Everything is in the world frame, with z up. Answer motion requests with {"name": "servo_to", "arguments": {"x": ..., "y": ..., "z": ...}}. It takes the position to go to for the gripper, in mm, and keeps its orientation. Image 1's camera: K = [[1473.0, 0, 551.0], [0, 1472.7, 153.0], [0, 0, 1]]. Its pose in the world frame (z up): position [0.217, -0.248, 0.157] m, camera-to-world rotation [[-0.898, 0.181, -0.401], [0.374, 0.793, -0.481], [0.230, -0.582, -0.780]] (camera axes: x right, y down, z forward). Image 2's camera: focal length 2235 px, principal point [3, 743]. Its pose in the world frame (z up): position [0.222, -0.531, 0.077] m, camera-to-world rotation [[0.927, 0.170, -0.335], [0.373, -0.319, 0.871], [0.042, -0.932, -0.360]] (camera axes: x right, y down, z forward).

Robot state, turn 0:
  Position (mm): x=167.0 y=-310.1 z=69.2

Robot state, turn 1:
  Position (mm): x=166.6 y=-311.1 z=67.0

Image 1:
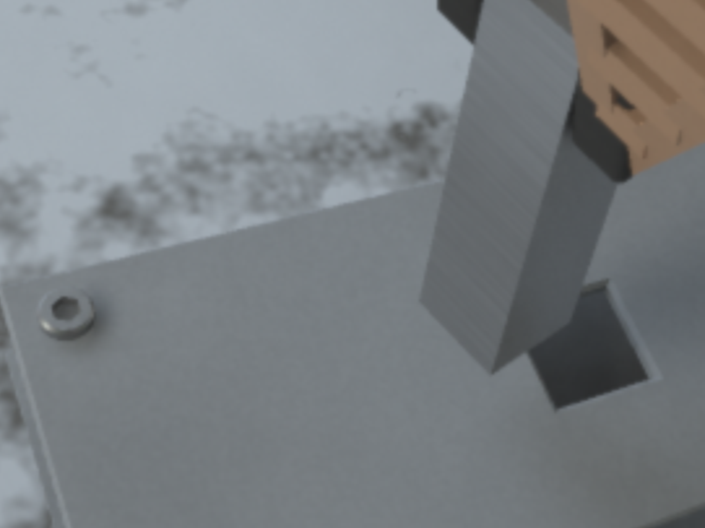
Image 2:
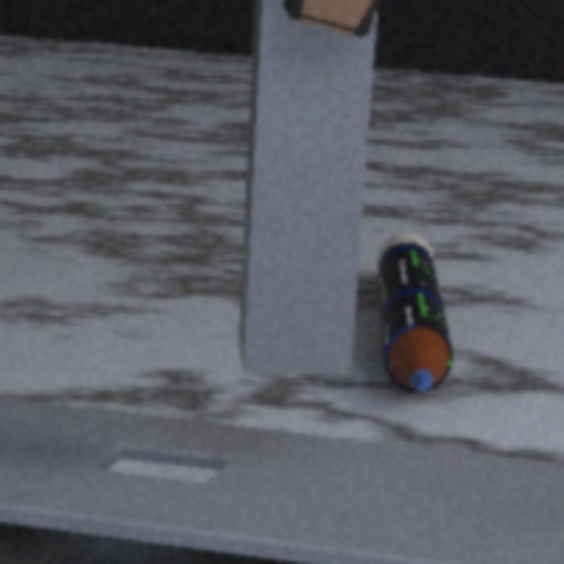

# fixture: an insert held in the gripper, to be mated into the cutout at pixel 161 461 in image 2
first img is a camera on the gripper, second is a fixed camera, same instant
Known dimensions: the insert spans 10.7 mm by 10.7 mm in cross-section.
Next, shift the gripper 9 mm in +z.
{"name": "servo_to", "arguments": {"x": 166.6, "y": -311.1, "z": 76.0}}
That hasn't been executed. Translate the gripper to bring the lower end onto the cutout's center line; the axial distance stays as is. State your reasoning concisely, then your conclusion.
Now at x=166.6 y=-311.1 z=67.0
Move by x=-13.4 y=0.1 z=0.0
x: 166.6 - 13.4 = 153.2
y: -311.1 + 0.1 = -311.0
z: 67.0 + 0.0 = 67.0
Answer: {"name": "servo_to", "arguments": {"x": 153.2, "y": -311.0, "z": 67.0}}
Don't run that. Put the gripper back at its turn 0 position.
{"name": "servo_to", "arguments": {"x": 167.0, "y": -310.1, "z": 69.2}}
